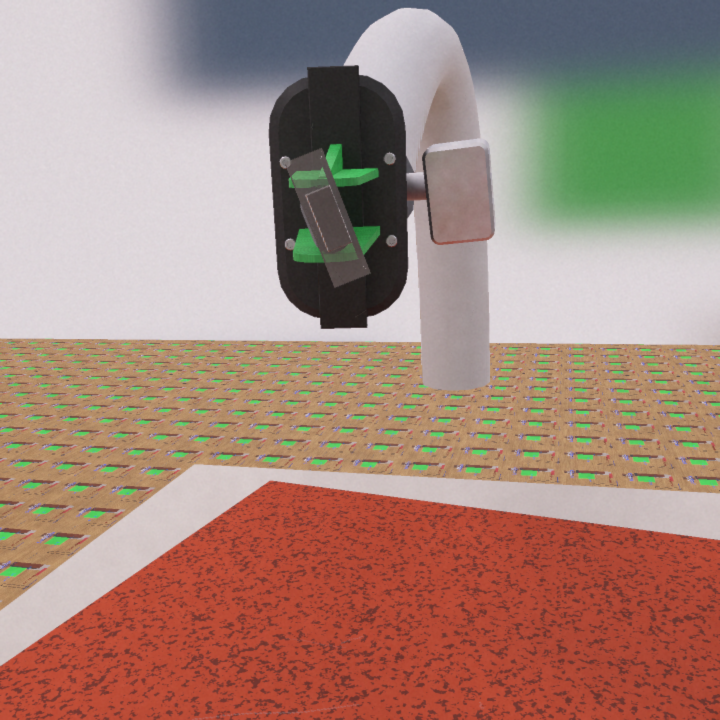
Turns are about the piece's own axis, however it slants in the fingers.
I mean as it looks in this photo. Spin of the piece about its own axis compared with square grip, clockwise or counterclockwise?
counterclockwise
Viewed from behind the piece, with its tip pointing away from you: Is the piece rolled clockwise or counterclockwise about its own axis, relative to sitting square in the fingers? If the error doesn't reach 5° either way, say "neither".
clockwise
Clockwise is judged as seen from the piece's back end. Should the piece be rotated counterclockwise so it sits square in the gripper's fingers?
yes
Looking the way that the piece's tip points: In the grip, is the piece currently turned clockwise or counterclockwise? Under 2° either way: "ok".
clockwise
